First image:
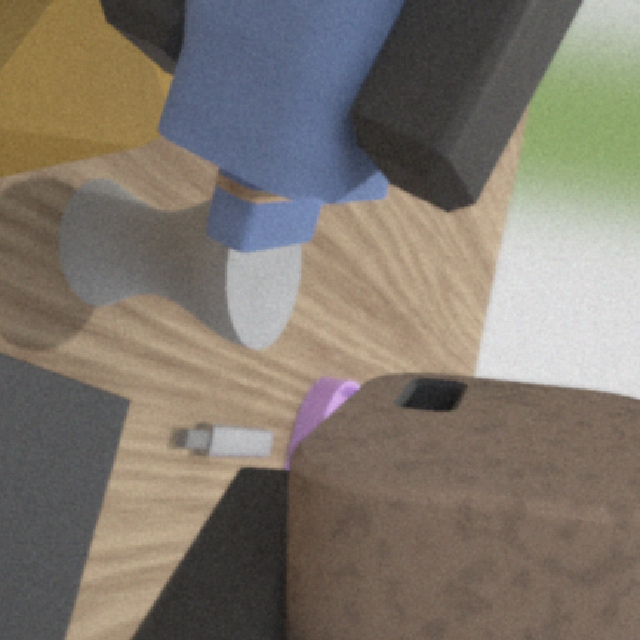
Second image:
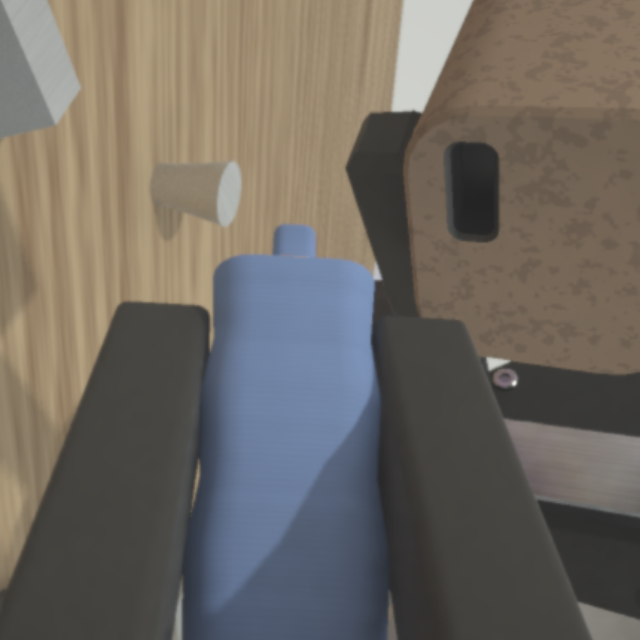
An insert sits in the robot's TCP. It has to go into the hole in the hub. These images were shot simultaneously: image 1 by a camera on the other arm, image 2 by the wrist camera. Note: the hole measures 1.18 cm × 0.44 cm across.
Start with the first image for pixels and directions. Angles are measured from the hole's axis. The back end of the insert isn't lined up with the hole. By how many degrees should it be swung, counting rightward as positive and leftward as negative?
-14°
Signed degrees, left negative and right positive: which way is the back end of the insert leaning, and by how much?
+14°
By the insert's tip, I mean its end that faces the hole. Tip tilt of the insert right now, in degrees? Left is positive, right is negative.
+14°
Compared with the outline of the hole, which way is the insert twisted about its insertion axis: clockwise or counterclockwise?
It's twisted clockwise.
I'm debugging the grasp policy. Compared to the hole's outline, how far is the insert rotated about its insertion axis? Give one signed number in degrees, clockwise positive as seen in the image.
15°
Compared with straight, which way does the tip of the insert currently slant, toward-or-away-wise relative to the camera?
Away from the camera
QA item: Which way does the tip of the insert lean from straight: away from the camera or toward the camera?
The tip leans 14° away from the camera.
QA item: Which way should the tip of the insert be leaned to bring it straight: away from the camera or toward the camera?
The tip should be leaned 14° toward the camera.
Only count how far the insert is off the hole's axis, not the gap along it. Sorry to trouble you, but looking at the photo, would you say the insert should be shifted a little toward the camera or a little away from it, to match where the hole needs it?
toward
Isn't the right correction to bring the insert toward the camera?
Yes
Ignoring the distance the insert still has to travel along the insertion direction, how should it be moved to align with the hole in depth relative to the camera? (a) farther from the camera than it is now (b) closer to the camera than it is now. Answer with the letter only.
b
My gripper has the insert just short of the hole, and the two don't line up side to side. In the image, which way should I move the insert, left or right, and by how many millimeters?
Right, 15.9 mm
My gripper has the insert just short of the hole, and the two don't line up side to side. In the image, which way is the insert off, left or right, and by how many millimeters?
Left, 15.9 mm
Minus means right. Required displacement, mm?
-15.9 mm
